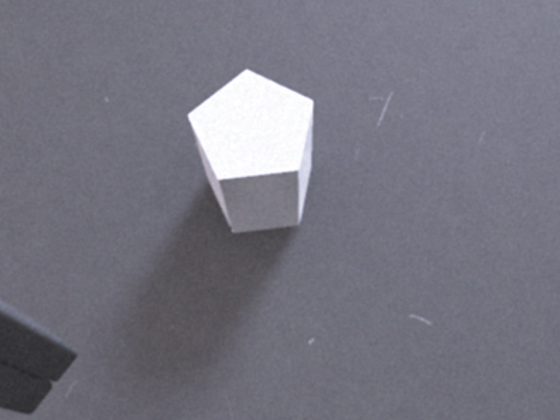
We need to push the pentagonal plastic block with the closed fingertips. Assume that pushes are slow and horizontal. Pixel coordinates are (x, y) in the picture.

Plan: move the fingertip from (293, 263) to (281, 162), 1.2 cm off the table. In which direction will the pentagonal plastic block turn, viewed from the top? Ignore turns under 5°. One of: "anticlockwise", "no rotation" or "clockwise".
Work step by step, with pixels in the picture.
In the picture, it goes mostly up.
The center of mass is at (257, 159). Projected to the push's height, it's at (259, 173).
The push's line passes right of the center of mass.
Pushing up, right of the center of mass, turns it counterclockwise.
Answer: anticlockwise
